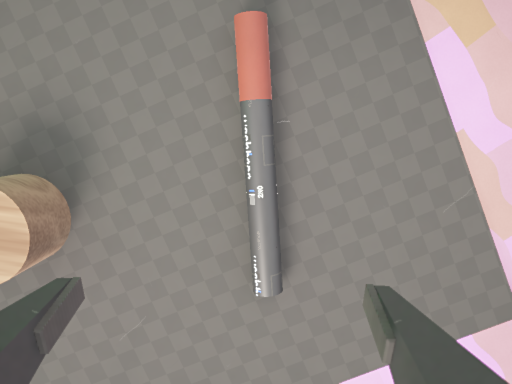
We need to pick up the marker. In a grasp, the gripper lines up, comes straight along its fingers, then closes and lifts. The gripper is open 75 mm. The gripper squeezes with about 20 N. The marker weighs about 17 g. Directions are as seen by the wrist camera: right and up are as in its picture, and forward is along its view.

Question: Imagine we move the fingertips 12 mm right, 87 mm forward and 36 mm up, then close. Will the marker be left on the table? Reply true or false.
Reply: true

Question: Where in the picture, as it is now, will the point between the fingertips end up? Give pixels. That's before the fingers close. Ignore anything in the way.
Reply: [262, 173]

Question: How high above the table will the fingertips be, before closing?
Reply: 16 mm

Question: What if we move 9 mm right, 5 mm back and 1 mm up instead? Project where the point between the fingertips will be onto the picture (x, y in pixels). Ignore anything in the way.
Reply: [255, 293]

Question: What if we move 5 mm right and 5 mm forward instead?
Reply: [242, 285]

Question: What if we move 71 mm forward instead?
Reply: [236, 250]

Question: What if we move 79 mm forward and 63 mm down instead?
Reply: [237, 381]
